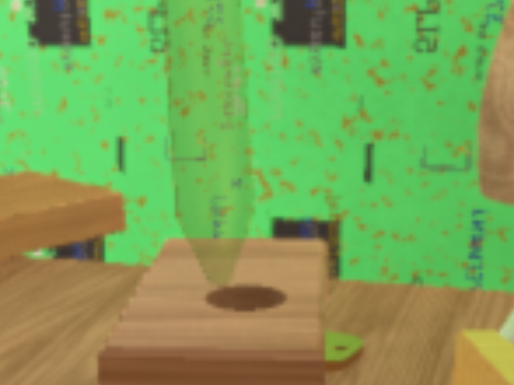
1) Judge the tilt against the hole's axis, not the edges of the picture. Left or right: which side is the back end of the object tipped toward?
Left

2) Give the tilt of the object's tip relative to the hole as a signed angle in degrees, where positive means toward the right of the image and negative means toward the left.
+3°

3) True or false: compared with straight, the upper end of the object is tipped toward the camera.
False

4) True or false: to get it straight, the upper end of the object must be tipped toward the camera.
True

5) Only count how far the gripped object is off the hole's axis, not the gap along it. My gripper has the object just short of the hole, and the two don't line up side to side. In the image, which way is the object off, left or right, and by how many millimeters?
Left, 4.7 mm

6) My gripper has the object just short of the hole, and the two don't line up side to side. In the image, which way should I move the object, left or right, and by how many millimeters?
Right, 4.7 mm

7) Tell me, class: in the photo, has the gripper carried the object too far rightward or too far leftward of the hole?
It has carried it too far leftward.
